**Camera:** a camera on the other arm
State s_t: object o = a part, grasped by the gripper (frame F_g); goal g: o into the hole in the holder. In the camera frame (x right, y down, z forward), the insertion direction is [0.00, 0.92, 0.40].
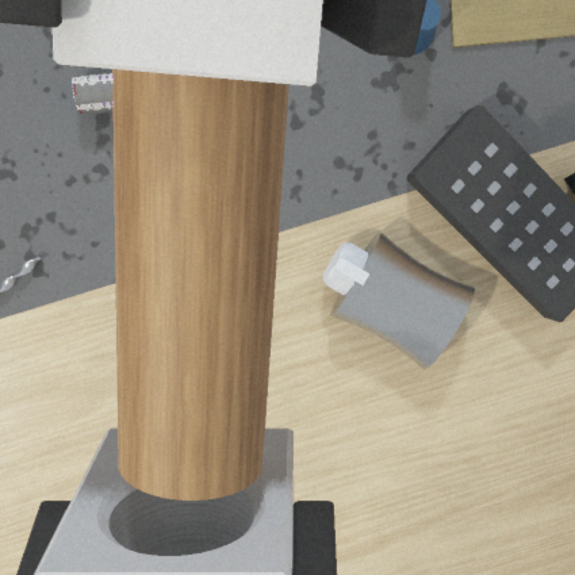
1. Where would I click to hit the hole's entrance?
(182, 505)

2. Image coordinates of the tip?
(191, 462)

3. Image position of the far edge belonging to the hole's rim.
(180, 469)

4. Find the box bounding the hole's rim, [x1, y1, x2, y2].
[108, 469, 254, 548]

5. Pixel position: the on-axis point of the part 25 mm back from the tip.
(195, 326)

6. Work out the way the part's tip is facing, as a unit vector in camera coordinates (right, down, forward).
[-0.08, 0.92, 0.39]

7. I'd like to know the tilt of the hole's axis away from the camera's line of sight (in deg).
58 degrees

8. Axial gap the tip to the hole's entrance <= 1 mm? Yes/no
no

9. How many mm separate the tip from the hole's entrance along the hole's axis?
8 mm

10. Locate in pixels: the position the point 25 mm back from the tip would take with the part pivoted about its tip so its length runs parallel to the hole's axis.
(182, 326)

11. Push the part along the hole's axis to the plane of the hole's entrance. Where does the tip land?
(193, 501)

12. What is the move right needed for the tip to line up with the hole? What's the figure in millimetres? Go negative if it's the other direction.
-2

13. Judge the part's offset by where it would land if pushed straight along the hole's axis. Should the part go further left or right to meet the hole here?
left

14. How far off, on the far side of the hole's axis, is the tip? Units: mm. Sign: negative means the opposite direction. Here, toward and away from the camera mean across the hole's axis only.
1

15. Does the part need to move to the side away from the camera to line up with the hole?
No

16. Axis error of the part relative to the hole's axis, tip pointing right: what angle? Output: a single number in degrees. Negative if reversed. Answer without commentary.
-5
